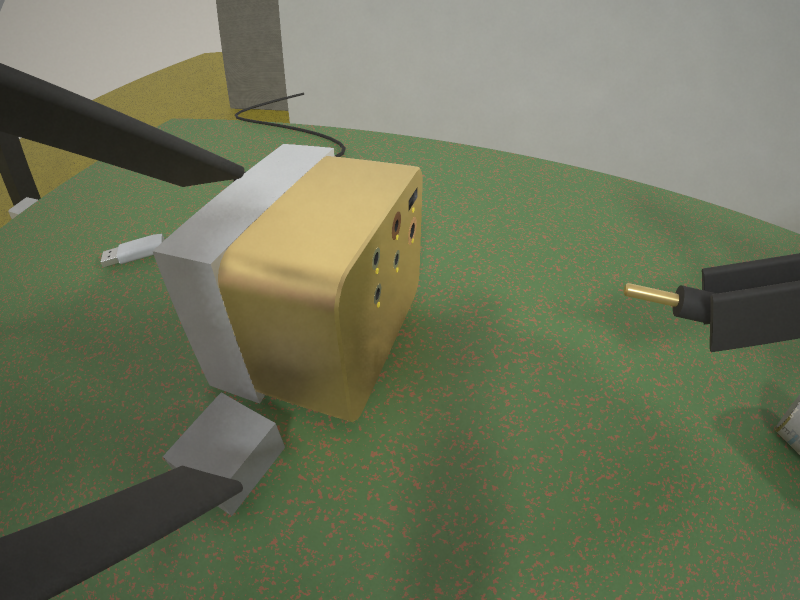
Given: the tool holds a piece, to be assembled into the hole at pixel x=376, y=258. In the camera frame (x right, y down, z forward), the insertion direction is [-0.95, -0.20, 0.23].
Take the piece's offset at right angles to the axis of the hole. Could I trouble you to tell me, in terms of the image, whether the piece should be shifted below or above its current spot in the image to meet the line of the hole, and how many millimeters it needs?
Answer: Below, 6.2 mm

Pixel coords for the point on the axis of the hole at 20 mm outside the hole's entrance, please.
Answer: [436, 270]

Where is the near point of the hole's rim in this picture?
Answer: [374, 258]

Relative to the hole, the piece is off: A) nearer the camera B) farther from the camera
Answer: A

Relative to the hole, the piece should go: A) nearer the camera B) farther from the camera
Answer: B

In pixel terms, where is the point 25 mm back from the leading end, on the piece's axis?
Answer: [698, 305]

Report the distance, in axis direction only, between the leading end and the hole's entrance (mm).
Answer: 77.5 mm

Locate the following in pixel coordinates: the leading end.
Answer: [624, 289]

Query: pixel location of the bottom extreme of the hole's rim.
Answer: [374, 265]

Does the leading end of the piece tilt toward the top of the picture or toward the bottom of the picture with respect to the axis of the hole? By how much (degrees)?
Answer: down, 0.7°

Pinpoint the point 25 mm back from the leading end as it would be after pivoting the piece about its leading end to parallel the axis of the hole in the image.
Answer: [697, 306]

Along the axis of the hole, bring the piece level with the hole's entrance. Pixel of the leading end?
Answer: [377, 239]
